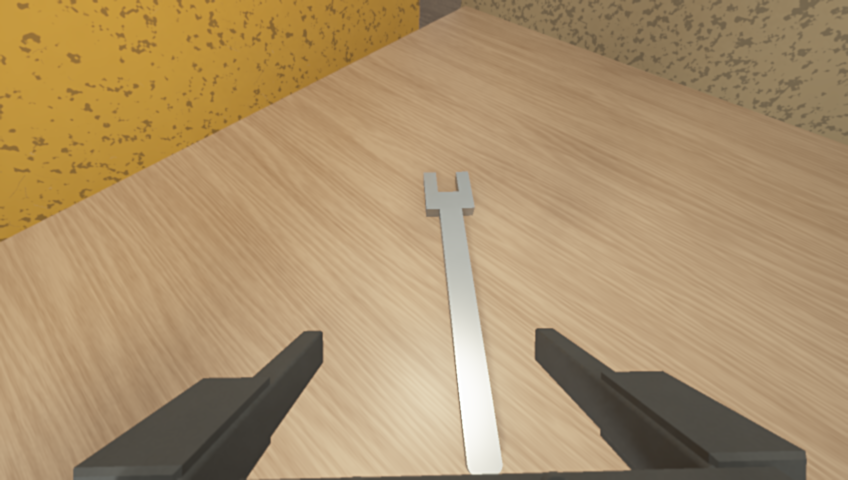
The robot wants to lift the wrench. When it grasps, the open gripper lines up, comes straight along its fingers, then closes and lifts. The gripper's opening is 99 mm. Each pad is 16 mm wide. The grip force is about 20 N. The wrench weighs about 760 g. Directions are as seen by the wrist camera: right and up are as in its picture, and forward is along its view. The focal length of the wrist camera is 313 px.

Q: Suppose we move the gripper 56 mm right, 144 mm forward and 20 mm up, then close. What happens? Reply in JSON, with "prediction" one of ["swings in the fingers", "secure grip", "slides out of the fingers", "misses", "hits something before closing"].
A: {"prediction": "secure grip"}

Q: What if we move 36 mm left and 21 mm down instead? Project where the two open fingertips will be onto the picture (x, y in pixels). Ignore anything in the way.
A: (245, 392) and (457, 388)

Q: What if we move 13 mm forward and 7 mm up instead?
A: (331, 324) and (525, 322)

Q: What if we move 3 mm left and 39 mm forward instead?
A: (340, 324) and (506, 322)

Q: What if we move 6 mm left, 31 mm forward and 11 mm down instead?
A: (330, 348) and (505, 345)
